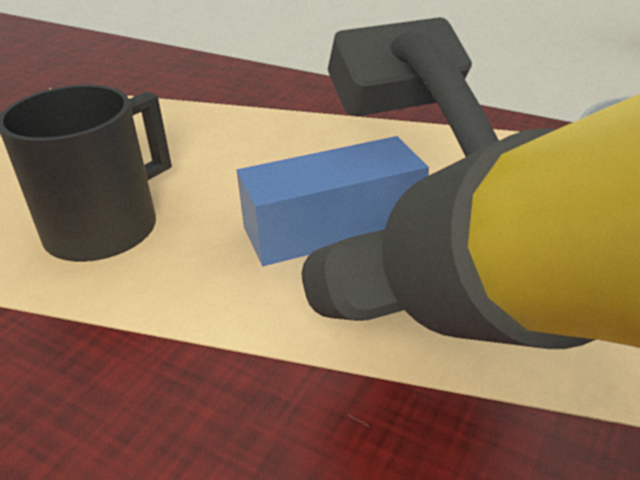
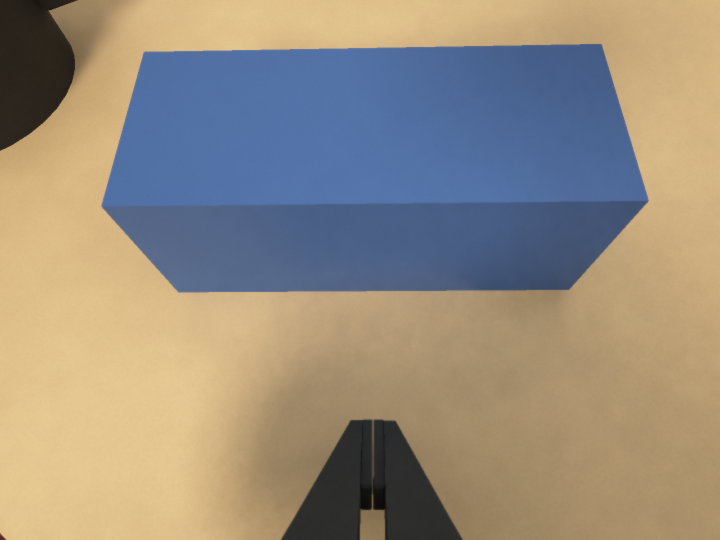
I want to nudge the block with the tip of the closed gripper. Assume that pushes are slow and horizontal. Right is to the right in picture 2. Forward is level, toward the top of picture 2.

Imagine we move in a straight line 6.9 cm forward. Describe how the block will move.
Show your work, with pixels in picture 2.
The push goes from (373, 429) to (369, 195).
In picture 2, it goes mostly up.
The center of mass is at (371, 179). Projected to the push's height, it's at (371, 202).
The push's line passes through the center of mass.
Pushing up, through the center of mass, slides it with almost no turn.
Answer: It slides along with almost no turn.

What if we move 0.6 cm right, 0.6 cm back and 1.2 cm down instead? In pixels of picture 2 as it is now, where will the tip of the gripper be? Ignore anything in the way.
(397, 460)

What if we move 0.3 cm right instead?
(386, 429)
